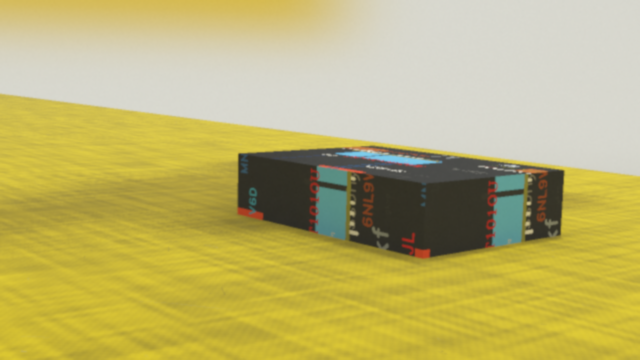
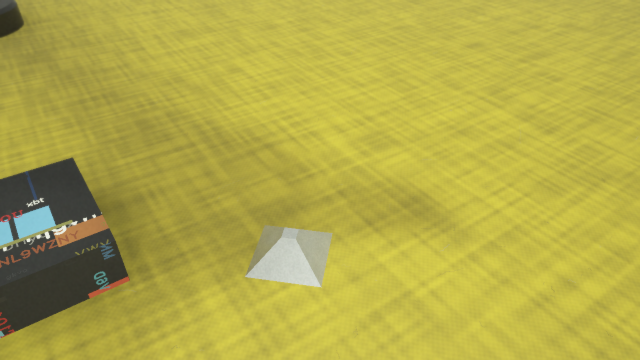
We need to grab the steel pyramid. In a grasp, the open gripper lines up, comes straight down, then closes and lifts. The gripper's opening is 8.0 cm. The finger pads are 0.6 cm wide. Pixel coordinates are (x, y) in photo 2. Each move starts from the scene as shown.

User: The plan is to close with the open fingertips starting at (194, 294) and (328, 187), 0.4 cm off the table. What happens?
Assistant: It slips out of the fingers as they lift.

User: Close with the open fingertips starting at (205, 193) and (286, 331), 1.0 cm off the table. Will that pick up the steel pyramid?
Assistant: No

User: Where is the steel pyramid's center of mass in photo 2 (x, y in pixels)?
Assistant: (290, 247)
